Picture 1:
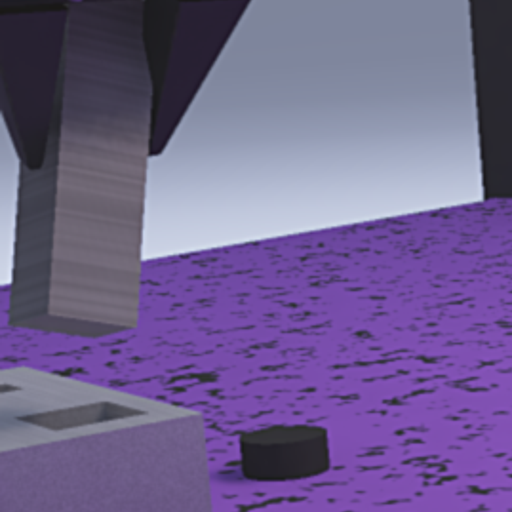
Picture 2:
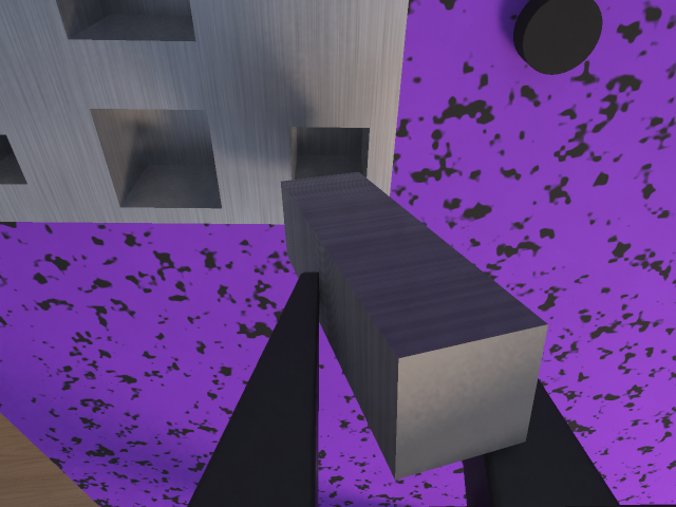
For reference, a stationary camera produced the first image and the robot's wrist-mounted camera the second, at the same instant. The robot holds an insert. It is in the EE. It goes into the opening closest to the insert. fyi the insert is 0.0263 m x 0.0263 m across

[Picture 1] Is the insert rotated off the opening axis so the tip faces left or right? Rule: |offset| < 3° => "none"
Left
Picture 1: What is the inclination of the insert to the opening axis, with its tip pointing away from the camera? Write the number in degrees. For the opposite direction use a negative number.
-18
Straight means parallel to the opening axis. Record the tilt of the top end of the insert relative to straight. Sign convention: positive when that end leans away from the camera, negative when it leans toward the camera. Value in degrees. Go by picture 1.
18°
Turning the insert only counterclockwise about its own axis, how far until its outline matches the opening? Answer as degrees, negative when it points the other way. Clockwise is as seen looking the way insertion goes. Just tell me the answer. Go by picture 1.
-1
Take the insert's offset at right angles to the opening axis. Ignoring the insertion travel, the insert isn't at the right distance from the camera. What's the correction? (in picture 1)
Move it farther from the camera.
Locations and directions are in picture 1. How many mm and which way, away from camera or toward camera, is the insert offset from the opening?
5.6 mm toward the camera.
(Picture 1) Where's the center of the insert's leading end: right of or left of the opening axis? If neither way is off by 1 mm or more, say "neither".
neither
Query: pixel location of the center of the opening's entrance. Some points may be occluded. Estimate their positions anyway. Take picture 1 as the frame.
(81, 415)
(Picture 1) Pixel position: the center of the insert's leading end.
(72, 326)
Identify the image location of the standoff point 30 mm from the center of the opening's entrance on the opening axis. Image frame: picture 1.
(69, 310)
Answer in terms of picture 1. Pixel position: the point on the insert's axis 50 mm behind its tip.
(83, 151)
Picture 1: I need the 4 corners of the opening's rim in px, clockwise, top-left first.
(12, 418), (105, 401), (150, 413), (55, 431)
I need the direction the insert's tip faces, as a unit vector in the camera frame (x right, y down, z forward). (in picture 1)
[-0.03, 0.99, -0.13]
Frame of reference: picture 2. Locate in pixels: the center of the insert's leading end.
(322, 214)
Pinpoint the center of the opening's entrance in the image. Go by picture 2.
(329, 163)
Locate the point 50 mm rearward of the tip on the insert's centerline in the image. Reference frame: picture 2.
(375, 283)
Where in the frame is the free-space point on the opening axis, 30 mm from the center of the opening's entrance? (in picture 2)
(328, 207)
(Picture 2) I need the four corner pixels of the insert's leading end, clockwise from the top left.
(280, 181), (358, 171), (359, 243), (287, 255)
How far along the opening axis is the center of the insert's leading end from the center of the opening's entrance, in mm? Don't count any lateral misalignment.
26.3 mm
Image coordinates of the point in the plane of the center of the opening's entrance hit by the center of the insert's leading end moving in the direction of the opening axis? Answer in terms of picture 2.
(323, 176)
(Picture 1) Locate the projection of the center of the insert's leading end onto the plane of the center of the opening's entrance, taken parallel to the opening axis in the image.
(82, 419)
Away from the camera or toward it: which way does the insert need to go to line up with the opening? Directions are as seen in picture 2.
toward
